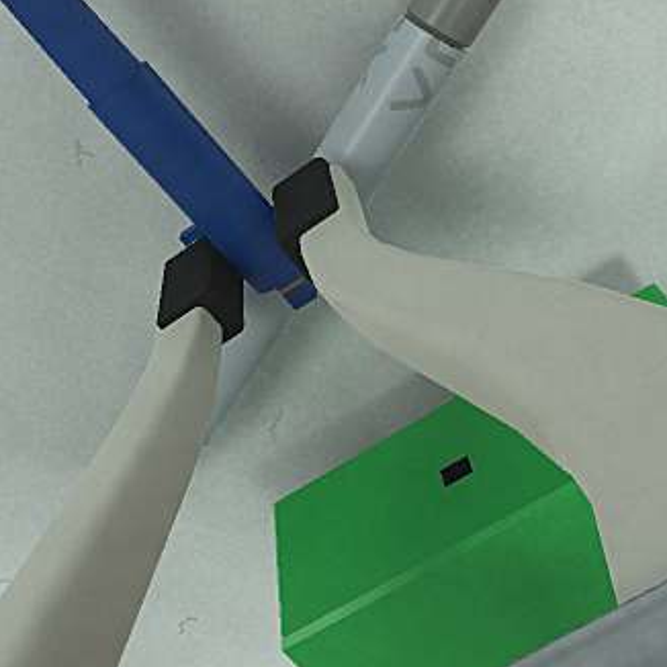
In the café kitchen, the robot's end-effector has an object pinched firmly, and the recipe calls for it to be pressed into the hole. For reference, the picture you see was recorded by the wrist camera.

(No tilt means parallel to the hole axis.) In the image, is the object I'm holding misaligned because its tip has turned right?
Yes
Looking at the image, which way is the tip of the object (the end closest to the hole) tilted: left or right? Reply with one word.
right
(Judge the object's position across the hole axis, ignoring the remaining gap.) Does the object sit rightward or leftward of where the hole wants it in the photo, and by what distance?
Leftward, 1.0 mm
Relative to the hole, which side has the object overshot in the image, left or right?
Left
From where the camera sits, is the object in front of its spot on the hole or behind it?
behind
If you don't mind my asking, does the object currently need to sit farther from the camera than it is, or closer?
closer
